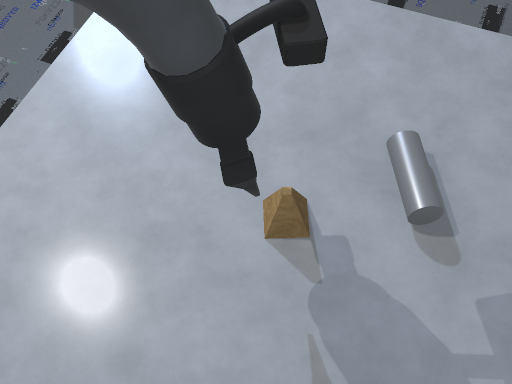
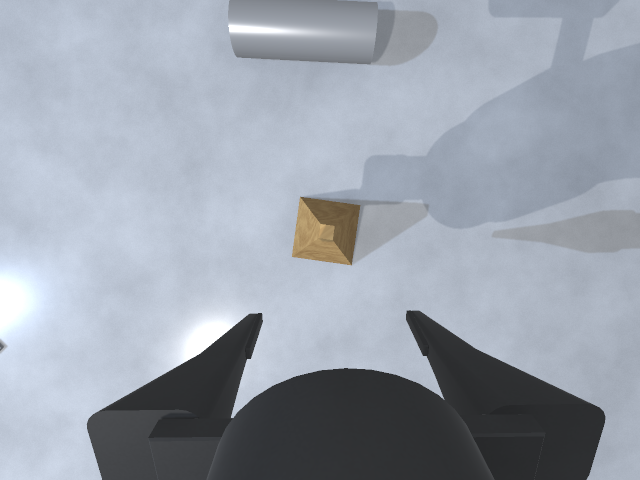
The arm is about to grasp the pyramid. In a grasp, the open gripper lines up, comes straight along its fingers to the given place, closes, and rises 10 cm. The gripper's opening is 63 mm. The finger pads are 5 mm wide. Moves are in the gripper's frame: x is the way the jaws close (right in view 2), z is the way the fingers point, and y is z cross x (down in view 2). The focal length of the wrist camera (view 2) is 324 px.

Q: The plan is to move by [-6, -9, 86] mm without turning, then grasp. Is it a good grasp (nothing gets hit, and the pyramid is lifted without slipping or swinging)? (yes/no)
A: yes

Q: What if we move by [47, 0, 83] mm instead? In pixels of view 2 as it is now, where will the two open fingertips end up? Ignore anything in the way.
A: [351, 252] and [444, 250]

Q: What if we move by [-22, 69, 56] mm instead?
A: [252, 364] and [346, 363]

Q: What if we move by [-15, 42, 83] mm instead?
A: [266, 309] and [353, 307]
